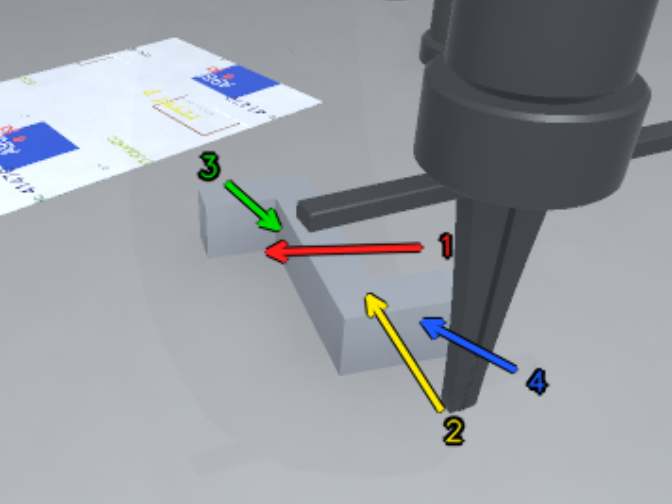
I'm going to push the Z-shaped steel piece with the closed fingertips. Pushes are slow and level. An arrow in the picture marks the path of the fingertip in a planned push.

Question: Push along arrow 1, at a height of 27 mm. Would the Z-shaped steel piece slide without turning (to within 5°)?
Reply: No
